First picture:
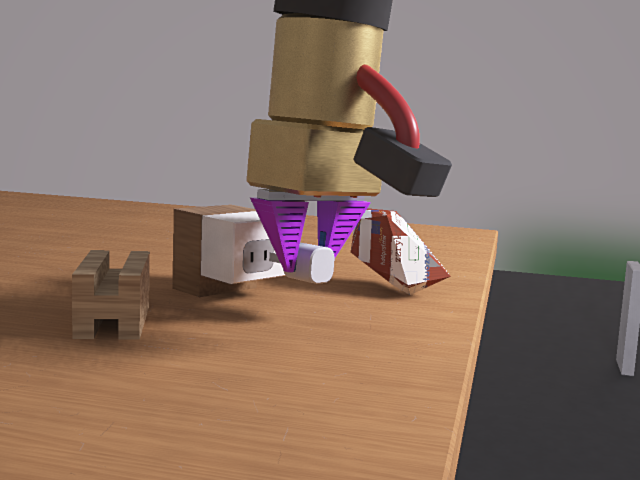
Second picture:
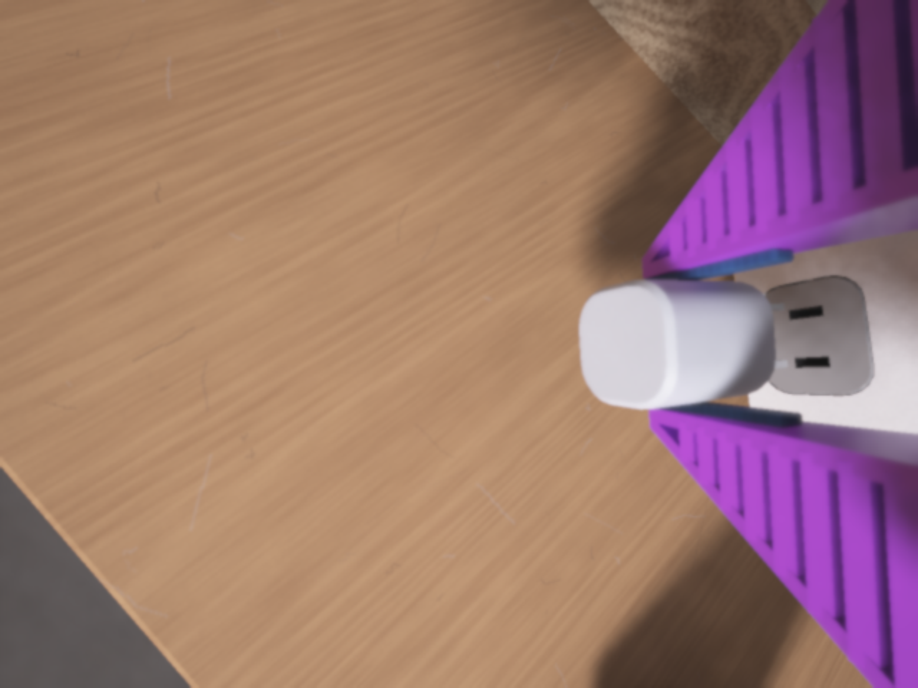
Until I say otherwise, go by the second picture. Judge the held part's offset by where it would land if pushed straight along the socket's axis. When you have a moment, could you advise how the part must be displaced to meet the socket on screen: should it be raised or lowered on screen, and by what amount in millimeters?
Lowered, 1 mm
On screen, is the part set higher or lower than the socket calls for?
higher
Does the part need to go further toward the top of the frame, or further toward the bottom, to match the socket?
Further toward the bottom
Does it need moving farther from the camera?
Yes.
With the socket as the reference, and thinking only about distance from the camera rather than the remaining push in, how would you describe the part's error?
Closer to the camera than the target
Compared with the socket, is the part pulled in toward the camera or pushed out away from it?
Pulled in
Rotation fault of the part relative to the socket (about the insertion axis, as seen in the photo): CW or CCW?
CW
